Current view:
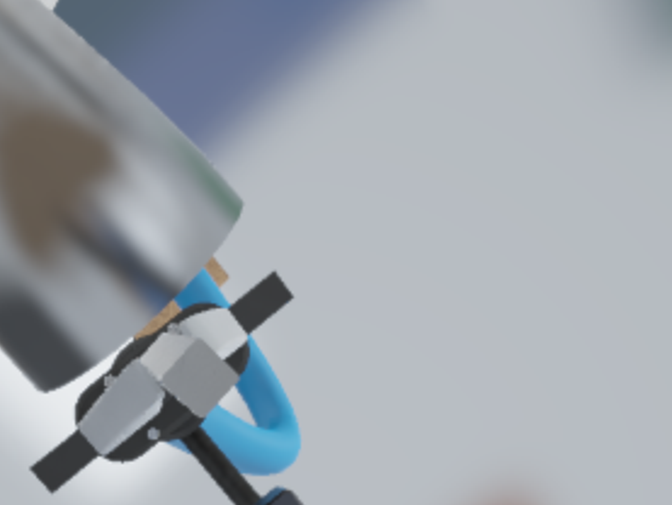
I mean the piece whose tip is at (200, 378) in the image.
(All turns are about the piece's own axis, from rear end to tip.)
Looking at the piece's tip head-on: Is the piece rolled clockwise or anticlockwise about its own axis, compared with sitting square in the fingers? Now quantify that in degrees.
anticlockwise, 9.0°
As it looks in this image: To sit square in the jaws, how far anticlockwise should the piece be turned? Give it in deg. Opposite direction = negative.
-9.0
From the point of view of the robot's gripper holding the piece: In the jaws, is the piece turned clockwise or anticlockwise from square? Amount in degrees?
clockwise, 9.0°
